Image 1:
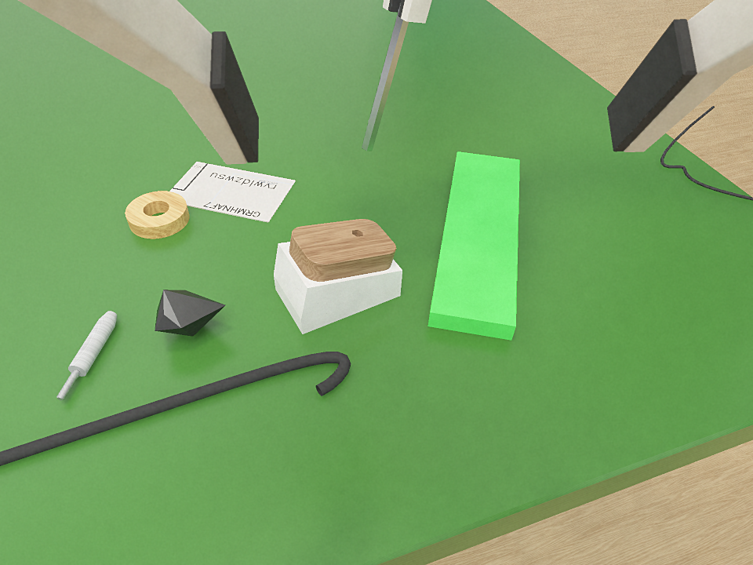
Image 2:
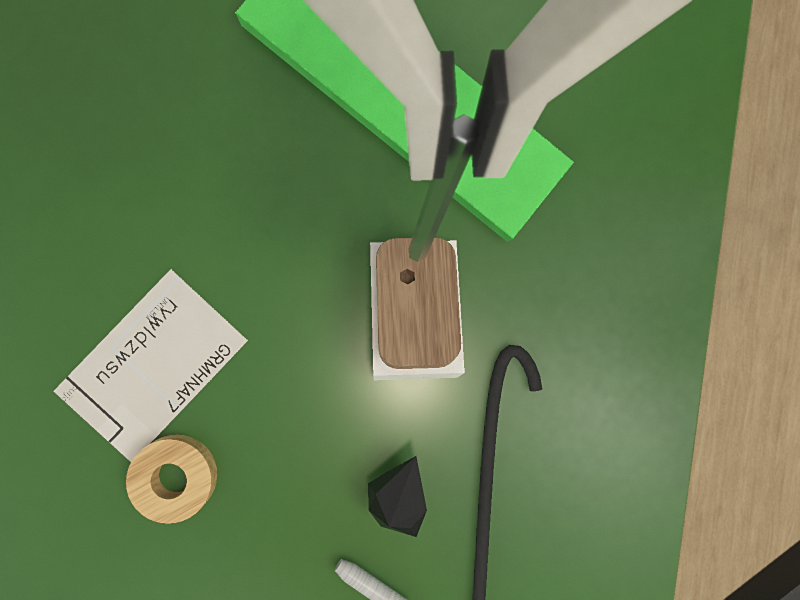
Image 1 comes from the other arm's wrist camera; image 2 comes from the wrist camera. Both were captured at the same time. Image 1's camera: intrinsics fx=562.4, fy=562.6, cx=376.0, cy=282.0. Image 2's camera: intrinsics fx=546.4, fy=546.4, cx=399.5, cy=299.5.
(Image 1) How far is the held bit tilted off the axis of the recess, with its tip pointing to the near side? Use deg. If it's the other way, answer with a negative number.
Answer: -3
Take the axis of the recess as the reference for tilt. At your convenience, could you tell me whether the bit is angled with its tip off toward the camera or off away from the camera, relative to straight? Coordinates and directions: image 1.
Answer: Away
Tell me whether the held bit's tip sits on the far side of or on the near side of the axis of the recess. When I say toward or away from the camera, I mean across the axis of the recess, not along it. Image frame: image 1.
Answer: near side
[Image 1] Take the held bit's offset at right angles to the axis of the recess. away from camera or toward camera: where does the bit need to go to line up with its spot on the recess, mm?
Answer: away from camera, 4.8 mm
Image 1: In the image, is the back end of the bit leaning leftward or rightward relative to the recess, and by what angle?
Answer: Rightward, 2°
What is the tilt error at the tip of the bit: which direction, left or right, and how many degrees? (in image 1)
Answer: Left, 2°
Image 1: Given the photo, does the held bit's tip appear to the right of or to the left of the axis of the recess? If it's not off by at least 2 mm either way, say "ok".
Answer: left
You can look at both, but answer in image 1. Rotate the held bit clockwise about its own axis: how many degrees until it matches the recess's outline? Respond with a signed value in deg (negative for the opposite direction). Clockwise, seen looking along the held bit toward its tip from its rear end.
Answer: 0
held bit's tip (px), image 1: [366, 148]
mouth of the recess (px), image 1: [357, 233]
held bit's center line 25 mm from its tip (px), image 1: [378, 105]
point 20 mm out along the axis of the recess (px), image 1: [364, 205]
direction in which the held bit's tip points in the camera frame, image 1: [-0.25, 0.72, 0.64]
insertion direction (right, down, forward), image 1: [-0.22, 0.76, 0.61]
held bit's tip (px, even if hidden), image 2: [417, 253]
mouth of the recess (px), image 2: [407, 276]
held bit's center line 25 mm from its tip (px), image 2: [426, 227]
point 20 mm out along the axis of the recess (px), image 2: [409, 263]
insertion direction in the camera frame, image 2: [-0.04, 0.23, 0.97]
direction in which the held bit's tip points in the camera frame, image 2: [-0.09, 0.23, 0.97]
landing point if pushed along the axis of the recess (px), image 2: [408, 293]
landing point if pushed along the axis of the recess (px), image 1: [346, 235]
